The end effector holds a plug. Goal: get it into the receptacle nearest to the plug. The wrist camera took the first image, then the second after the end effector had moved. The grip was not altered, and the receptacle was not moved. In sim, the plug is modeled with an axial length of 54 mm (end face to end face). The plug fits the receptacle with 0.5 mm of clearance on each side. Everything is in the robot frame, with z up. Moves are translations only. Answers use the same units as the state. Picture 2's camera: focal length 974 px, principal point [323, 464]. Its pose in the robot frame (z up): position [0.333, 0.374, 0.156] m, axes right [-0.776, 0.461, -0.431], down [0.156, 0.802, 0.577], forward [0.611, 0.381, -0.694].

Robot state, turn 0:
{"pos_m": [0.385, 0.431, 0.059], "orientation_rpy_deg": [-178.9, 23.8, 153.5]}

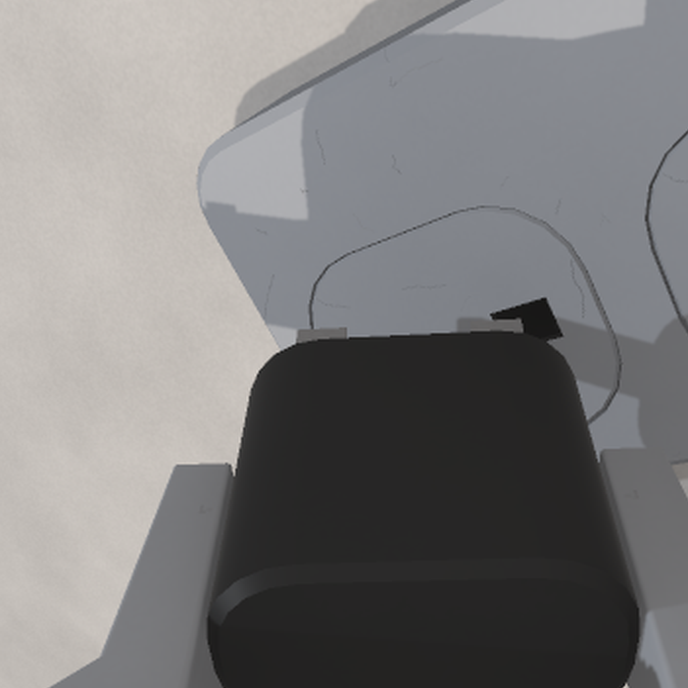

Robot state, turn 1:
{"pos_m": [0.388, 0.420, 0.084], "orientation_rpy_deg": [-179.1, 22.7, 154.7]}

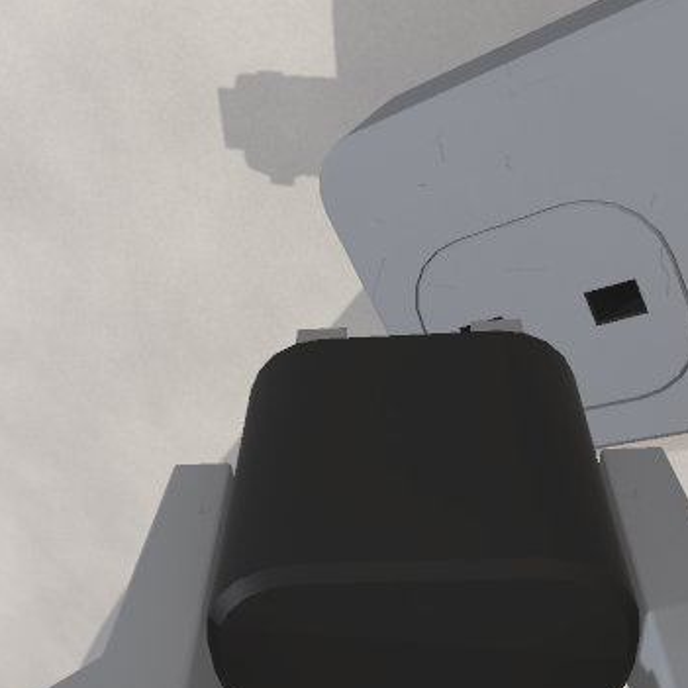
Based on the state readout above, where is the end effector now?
[0.388, 0.420, 0.084]
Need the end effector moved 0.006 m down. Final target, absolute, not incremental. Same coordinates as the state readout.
[0.388, 0.420, 0.078]
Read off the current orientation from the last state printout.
[-179.1, 22.7, 154.7]
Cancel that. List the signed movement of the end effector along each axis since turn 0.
[0.003, -0.011, 0.025]
